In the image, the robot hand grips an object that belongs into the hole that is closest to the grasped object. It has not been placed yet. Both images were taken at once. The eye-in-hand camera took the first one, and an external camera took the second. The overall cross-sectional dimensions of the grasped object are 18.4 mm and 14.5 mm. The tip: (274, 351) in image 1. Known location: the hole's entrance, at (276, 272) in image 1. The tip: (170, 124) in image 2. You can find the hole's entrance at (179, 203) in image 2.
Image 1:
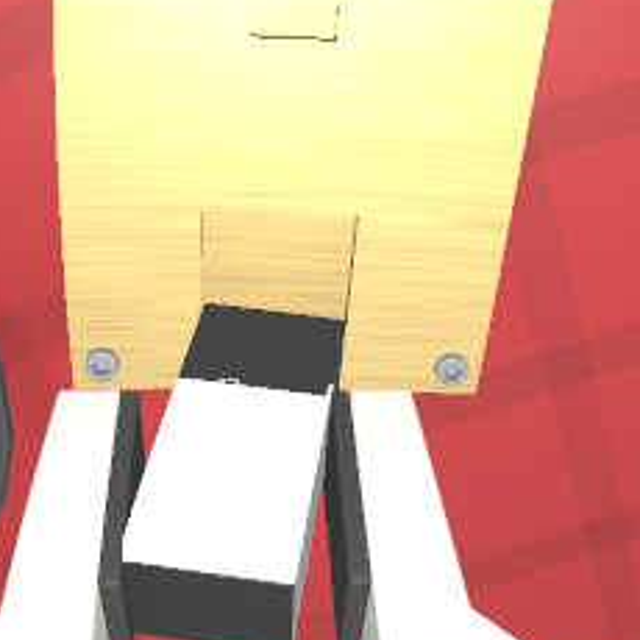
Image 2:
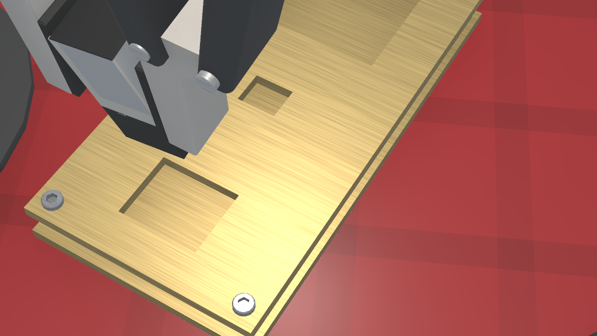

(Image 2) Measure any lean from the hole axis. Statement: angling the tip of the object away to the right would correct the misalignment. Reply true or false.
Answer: false
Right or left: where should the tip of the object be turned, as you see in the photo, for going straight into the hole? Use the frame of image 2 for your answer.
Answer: left
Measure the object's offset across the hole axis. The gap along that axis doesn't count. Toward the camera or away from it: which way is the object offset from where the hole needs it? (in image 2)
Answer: Away
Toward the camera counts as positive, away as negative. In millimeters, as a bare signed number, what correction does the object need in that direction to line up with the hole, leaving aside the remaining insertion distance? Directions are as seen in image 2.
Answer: 2.8
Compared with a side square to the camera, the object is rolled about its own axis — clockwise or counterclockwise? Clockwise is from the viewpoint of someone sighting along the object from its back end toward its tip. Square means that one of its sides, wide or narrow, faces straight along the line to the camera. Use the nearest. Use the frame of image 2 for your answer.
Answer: counterclockwise
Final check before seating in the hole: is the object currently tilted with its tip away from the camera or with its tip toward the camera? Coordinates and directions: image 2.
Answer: It is tilted with its tip 2° away from the camera.
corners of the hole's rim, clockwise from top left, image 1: (200, 211), (358, 216), (346, 330), (199, 327)
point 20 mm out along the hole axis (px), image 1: (279, 330)
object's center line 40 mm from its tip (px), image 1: (209, 602)
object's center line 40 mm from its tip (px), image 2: (100, 25)
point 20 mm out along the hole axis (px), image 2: (172, 159)
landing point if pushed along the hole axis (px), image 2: (180, 194)
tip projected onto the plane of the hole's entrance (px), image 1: (269, 258)
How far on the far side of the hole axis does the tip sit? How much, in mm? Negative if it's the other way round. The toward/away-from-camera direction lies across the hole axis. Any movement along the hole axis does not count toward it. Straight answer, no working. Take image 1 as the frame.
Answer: -2.7
